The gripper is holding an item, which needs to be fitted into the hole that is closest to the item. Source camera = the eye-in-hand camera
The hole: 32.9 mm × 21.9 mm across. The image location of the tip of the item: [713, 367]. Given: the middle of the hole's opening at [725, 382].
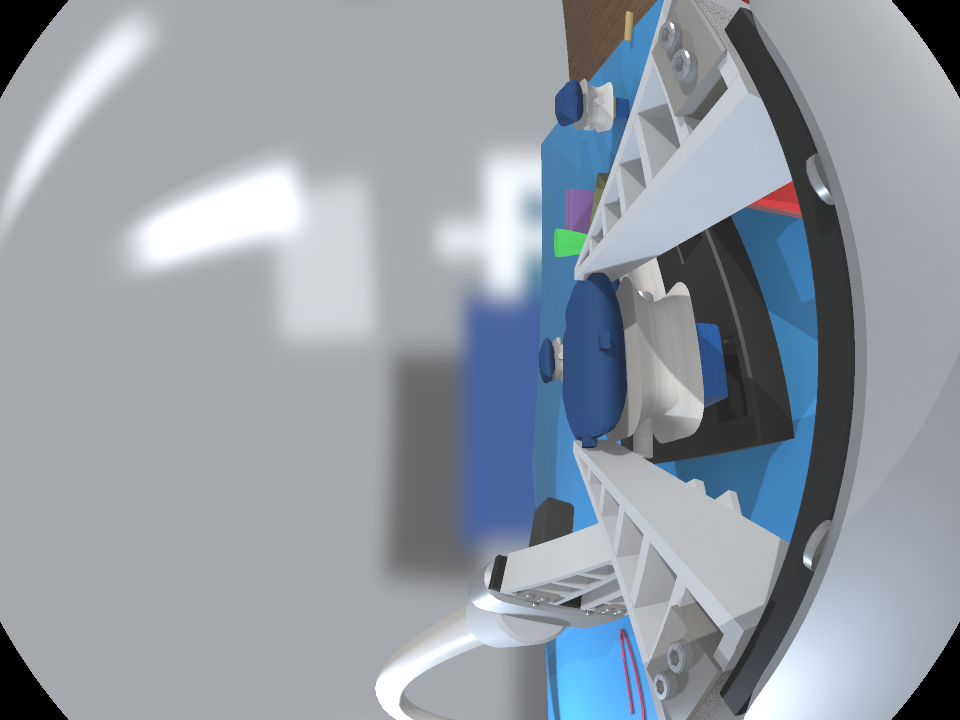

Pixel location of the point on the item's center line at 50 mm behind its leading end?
[600, 362]
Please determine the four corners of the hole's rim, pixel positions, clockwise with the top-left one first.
[706, 354], [731, 336], [746, 414], [717, 424]
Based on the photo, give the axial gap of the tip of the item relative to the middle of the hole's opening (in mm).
9.9 mm
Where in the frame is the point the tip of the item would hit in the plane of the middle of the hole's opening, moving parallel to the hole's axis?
[730, 367]
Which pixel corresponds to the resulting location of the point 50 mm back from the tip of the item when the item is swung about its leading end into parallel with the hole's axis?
[602, 369]
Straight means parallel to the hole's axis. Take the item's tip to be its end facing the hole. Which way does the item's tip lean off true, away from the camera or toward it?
Toward
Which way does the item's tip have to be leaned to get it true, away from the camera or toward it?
Away
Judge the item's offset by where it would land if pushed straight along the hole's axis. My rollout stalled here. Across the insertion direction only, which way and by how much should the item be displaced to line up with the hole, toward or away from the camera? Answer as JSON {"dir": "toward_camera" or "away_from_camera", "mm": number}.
{"dir": "away_from_camera", "mm": 4.0}
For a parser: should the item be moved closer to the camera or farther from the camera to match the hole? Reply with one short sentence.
It should be moved farther from the camera.
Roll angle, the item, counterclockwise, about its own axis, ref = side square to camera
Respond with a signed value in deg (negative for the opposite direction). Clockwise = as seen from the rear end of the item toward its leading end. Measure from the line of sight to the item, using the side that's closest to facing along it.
19.5
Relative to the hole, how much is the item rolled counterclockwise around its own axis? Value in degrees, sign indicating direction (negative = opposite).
-0.2
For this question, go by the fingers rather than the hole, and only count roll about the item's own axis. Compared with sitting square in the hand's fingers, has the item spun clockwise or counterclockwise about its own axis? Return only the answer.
Counterclockwise
